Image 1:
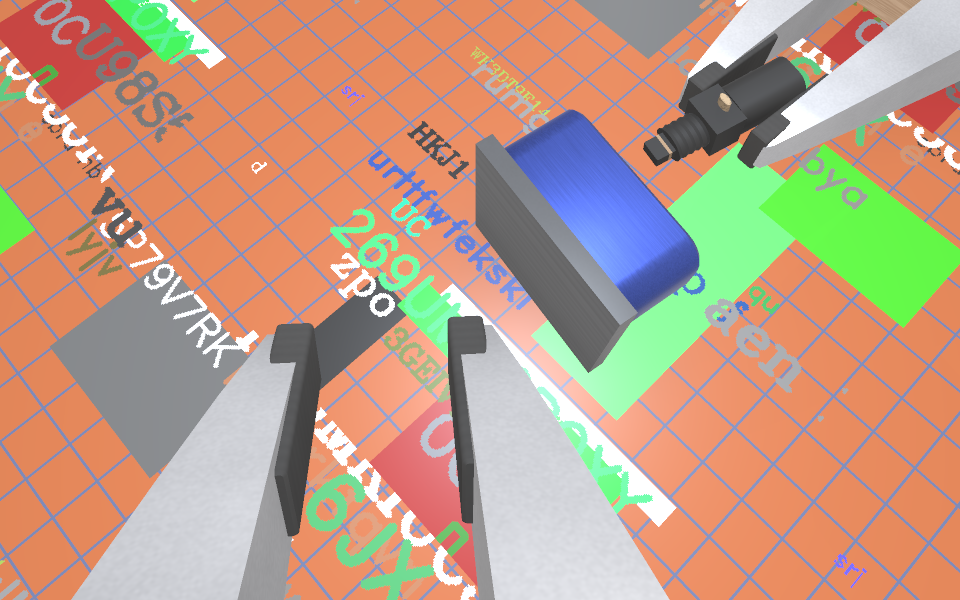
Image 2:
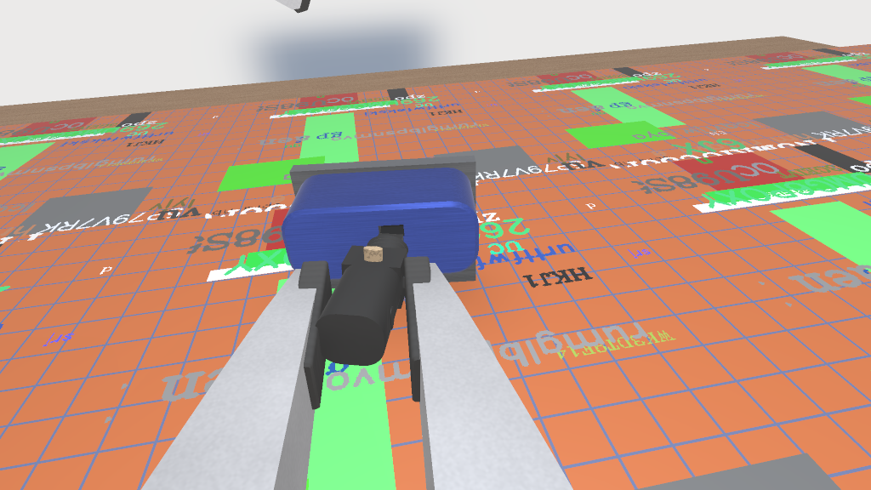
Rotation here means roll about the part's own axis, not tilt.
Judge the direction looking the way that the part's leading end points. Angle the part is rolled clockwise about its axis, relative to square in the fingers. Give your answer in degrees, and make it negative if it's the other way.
1
